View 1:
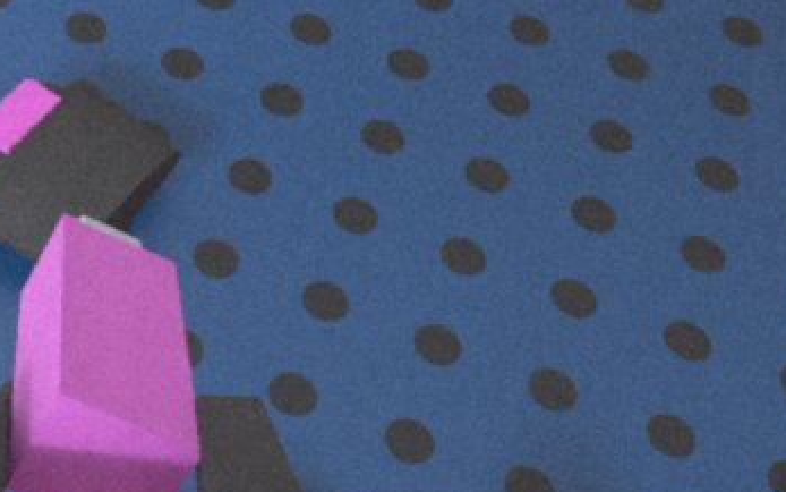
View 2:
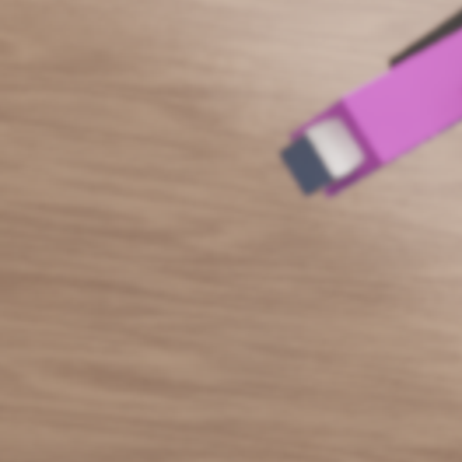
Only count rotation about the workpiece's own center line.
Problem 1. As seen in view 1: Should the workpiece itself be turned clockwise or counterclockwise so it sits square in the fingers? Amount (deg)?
Counterclockwise, 26°
